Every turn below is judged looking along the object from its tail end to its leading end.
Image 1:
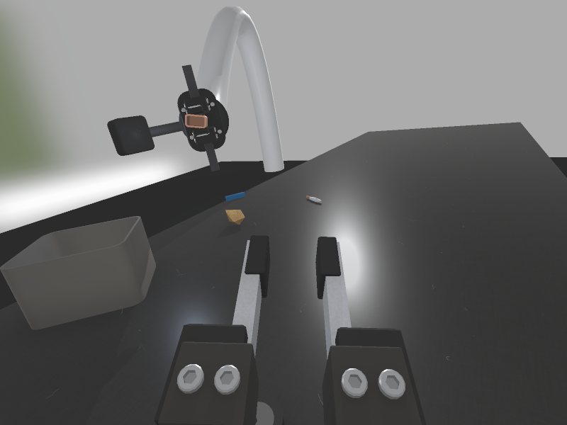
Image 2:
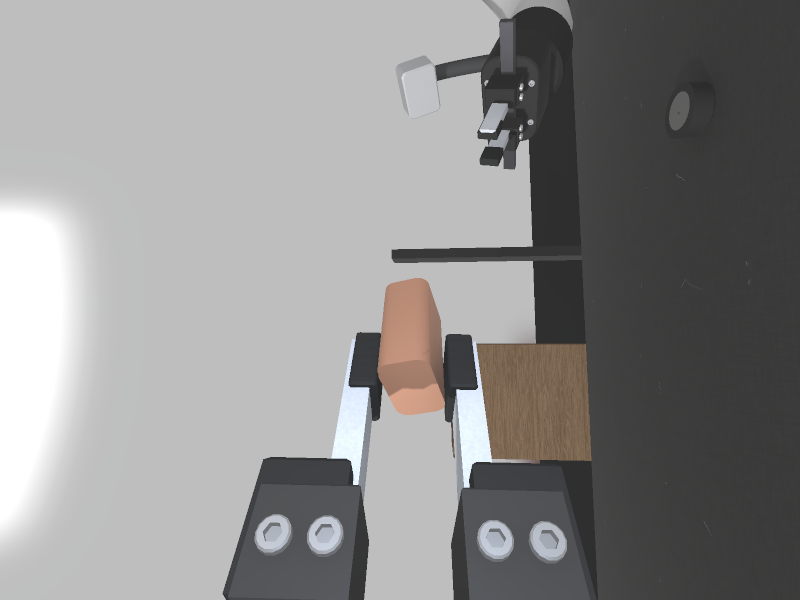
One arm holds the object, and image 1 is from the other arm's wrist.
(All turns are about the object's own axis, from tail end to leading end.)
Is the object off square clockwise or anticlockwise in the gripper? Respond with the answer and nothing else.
Anticlockwise
